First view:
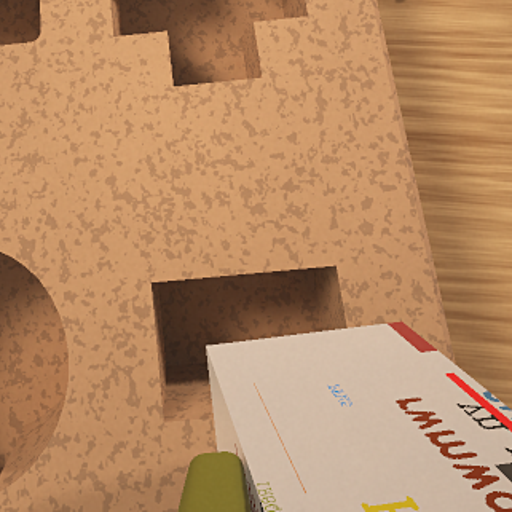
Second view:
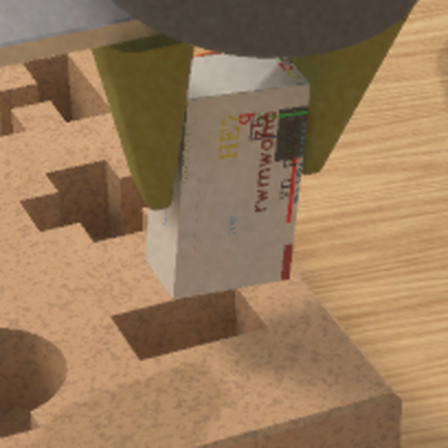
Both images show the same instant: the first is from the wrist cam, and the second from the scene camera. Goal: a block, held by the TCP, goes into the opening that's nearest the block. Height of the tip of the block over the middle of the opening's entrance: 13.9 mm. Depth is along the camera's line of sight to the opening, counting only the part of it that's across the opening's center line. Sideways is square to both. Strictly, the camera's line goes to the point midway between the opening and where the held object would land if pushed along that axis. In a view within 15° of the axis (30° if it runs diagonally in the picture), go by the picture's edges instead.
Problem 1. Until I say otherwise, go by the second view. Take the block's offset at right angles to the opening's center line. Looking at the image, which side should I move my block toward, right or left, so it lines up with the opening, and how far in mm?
Left, 6.8 mm

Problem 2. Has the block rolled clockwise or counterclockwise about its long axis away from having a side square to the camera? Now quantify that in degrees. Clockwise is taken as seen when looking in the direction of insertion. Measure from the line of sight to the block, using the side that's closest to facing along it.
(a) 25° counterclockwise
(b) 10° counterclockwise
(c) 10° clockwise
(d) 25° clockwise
a

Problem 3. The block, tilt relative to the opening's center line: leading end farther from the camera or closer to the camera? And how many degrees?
Farther, 1°

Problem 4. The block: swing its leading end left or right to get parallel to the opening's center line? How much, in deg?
Right, 6°
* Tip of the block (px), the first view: (314, 402)
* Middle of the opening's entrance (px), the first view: (252, 342)
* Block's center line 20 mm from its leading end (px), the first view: (378, 503)
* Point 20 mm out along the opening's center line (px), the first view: (271, 399)
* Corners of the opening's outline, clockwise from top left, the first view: (151, 282), (336, 265), (360, 405), (163, 422)
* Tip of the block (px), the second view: (217, 269)
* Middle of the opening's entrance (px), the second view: (188, 322)
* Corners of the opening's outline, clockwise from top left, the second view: (109, 316), (234, 284), (267, 327), (140, 361)
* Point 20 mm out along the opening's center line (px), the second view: (184, 245)
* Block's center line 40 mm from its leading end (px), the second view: (231, 110)
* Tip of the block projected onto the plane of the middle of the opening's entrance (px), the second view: (219, 322)
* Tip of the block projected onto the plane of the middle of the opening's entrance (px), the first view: (294, 361)

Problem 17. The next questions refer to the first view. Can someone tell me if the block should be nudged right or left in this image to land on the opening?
It should be nudged left.

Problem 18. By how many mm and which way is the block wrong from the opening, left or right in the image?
4.9 mm right
